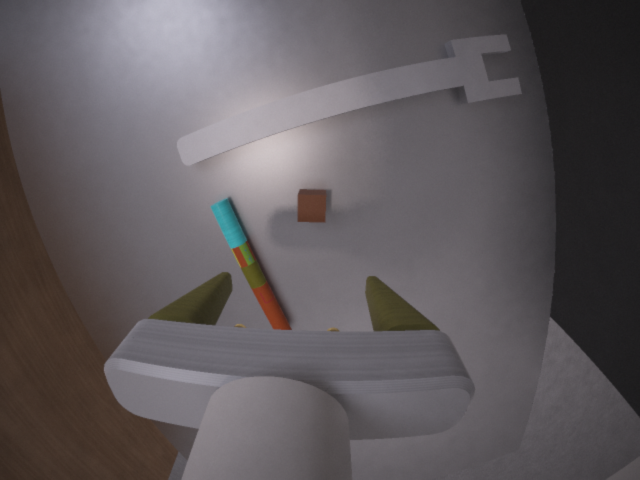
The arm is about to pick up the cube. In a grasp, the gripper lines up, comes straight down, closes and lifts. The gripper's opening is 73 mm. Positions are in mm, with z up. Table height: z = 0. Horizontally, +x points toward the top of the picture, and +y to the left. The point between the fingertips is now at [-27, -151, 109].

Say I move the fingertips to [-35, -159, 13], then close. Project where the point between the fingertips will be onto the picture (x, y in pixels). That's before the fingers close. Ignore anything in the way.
[315, 238]

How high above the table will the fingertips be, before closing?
13 mm

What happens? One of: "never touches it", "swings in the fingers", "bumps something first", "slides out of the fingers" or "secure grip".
never touches it

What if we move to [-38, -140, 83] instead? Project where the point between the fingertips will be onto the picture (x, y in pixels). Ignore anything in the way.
[283, 279]

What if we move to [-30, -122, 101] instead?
[247, 280]

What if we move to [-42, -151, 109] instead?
[298, 308]

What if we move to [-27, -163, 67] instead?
[320, 254]

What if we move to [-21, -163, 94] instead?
[319, 263]

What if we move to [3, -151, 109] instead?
[296, 231]

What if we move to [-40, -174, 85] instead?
[337, 284]
